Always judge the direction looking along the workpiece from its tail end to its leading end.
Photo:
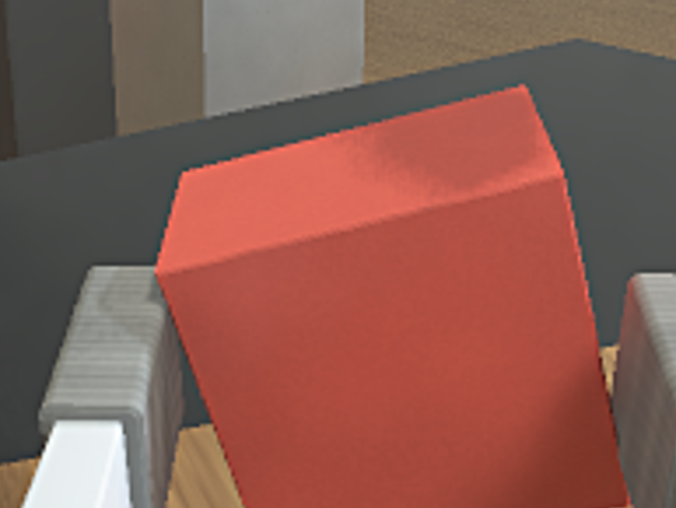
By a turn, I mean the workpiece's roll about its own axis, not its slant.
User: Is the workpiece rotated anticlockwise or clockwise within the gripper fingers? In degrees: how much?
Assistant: 16 degrees anticlockwise
